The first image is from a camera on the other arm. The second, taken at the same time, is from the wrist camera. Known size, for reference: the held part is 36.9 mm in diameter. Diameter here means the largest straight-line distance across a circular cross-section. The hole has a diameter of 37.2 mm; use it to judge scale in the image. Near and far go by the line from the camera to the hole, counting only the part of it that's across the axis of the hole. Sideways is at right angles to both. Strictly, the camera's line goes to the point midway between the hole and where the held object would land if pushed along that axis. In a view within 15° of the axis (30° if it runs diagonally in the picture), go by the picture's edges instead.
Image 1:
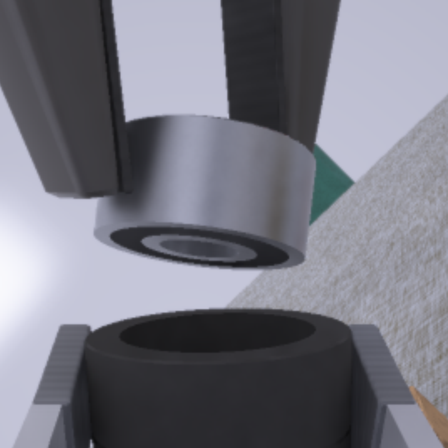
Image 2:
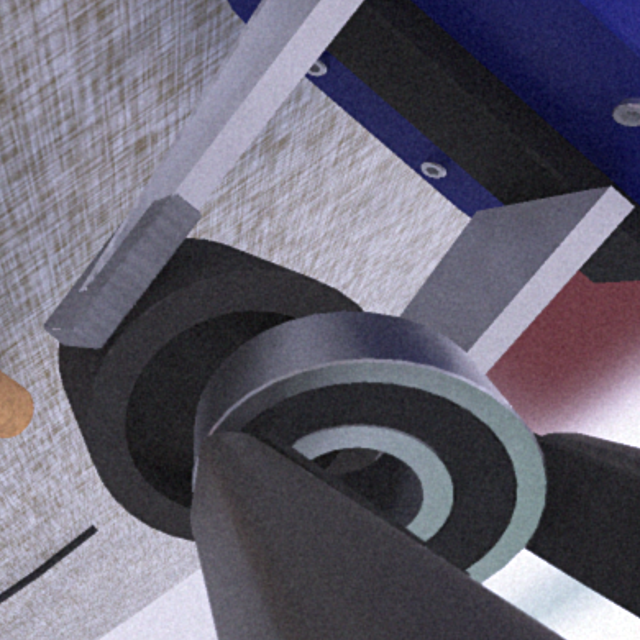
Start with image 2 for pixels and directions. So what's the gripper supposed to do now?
Tilt the held part's tail end 16 degrees up in the image and 9 degrees away from the camera, pivoting on its leading end. Shift the held part 8 mm down in the image and 2 mm towards the camera. Then guide it straight in.
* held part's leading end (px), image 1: (199, 249)
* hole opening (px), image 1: (216, 330)
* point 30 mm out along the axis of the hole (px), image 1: (211, 167)
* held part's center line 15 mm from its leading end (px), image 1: (209, 164)
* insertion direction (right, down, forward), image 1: [0.04, 0.97, 0.23]
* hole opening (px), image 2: (237, 417)
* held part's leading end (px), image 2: (333, 432)
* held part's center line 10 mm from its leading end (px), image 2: (345, 468)
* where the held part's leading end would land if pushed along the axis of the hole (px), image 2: (284, 394)
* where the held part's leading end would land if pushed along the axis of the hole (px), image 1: (202, 339)

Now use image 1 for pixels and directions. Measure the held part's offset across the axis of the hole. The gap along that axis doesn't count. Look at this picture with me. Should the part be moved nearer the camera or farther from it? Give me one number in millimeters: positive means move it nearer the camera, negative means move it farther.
-8 mm
